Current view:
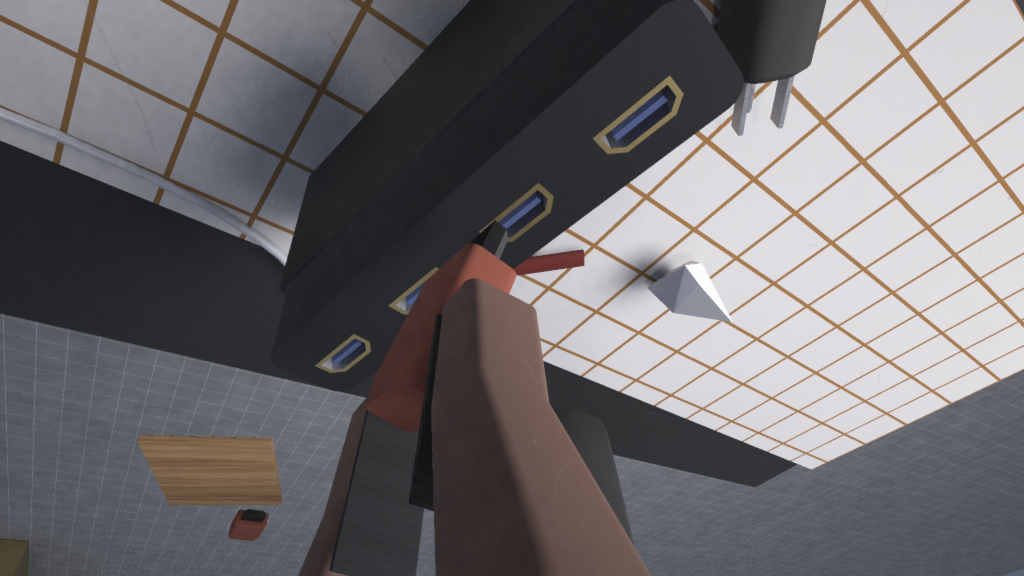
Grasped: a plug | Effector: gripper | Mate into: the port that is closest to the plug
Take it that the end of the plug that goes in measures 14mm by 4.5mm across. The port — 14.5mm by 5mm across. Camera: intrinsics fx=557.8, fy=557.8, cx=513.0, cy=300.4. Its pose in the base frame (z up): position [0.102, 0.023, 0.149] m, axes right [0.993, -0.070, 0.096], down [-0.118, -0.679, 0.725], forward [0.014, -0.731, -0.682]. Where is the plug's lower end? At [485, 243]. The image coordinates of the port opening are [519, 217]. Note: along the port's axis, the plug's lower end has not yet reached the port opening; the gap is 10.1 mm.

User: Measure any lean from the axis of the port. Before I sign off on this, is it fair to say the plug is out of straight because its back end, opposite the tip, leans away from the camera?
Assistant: Yes
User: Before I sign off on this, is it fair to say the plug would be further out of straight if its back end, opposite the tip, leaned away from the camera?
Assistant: Yes
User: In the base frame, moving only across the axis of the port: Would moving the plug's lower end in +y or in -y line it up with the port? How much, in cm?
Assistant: 0.29 cm -y
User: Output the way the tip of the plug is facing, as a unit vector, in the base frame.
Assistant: [0.40, 0.08, -0.91]
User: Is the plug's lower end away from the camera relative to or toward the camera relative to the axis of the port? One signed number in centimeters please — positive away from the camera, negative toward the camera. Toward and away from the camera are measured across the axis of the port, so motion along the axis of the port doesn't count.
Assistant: -0.30
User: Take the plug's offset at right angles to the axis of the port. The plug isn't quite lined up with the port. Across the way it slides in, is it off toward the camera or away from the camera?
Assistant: toward
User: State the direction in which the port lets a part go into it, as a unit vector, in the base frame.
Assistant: [0.00, 0.00, -1.00]
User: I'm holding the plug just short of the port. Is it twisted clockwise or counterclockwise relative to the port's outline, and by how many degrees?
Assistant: Counterclockwise, 12 degrees.
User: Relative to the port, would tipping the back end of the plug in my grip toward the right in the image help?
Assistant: Yes
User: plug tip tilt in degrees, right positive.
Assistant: 24
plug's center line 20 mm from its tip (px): [446, 325]
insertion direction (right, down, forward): [-0.10, -0.72, 0.68]
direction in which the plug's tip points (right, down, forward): [0.31, -0.76, 0.57]
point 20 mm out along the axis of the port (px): [530, 285]
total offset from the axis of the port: 0.79 cm
